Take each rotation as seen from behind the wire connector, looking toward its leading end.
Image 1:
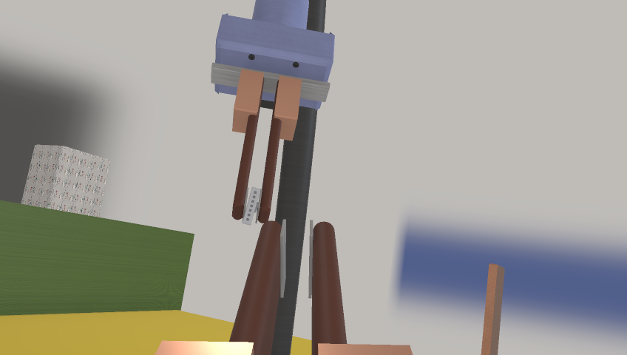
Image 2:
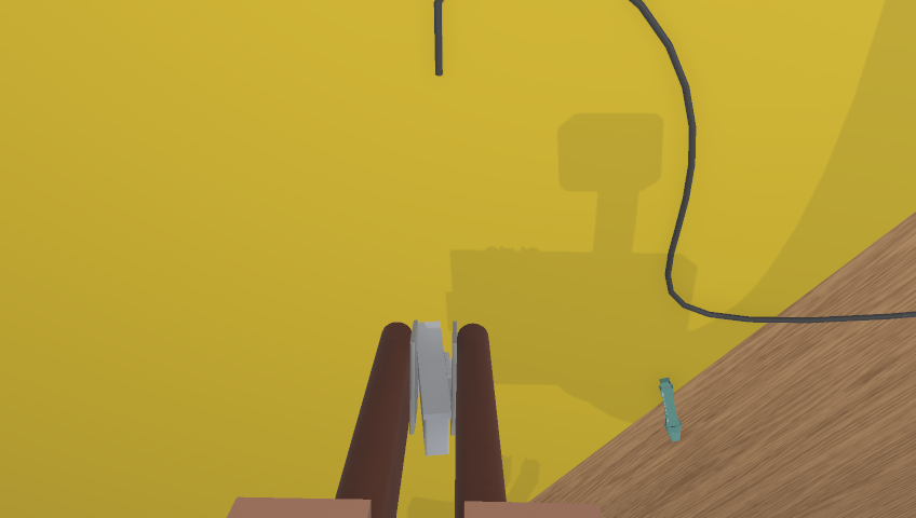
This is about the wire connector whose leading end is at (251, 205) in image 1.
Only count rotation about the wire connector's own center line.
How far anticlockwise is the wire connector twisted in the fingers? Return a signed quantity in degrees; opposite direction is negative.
+7.0
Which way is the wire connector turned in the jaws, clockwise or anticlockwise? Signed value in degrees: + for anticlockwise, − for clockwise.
+7.0
